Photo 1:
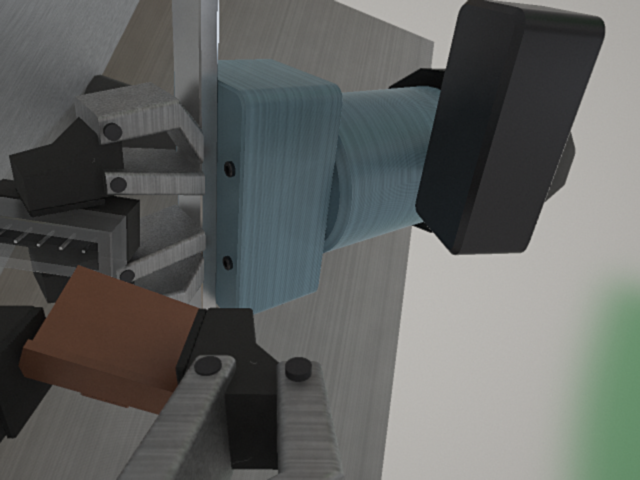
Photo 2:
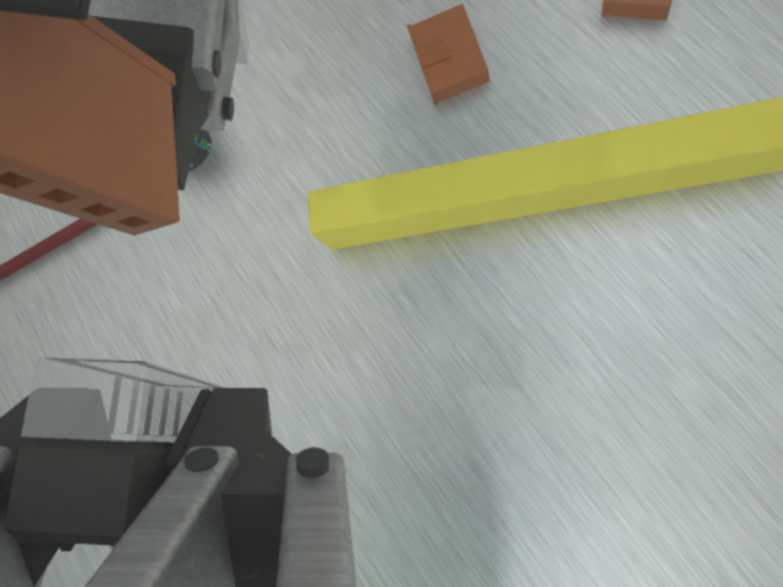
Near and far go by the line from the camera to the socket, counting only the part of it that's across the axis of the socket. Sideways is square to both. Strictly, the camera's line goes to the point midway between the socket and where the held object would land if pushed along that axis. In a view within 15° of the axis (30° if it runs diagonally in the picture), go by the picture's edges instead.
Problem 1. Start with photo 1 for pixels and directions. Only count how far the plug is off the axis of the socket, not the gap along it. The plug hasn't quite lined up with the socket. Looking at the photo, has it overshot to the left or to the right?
It has overshot to the right.
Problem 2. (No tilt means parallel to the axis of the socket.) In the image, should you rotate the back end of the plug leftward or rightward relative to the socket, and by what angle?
Leftward, 8°
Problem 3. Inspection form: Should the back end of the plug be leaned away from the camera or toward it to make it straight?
The back end should be leaned 7° toward the camera.
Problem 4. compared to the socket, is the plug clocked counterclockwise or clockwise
clockwise
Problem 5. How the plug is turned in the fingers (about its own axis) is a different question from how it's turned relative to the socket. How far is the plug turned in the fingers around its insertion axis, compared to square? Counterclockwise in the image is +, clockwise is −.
-27°
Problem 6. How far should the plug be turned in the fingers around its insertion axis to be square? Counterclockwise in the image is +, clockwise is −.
27°
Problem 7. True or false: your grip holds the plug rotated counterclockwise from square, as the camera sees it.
False
